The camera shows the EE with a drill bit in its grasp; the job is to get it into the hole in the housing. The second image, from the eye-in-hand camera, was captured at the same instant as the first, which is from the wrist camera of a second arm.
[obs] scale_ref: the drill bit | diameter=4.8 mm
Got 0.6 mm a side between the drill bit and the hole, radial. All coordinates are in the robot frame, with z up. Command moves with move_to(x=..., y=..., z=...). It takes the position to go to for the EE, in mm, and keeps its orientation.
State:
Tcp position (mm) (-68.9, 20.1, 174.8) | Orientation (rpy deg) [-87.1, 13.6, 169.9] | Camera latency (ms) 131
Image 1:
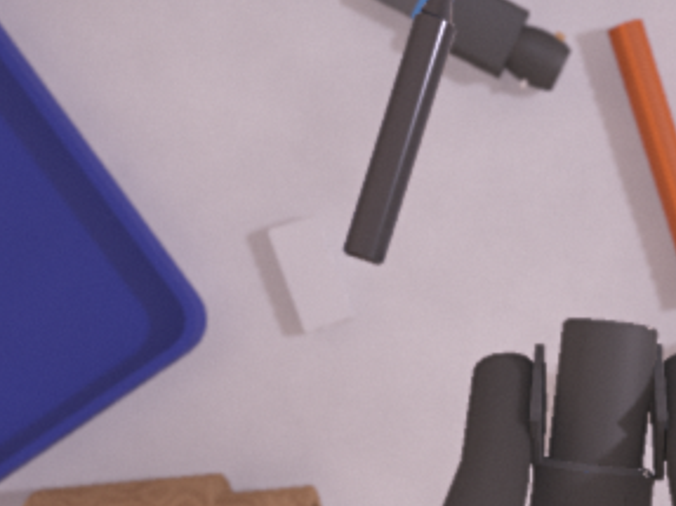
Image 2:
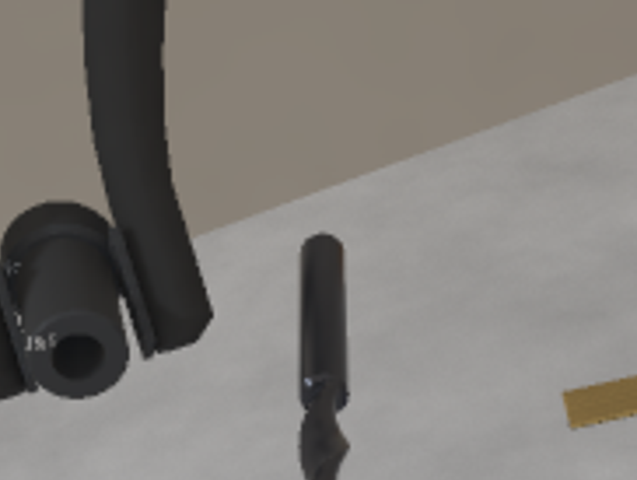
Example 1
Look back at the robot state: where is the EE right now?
(-68.9, 20.1, 174.8)
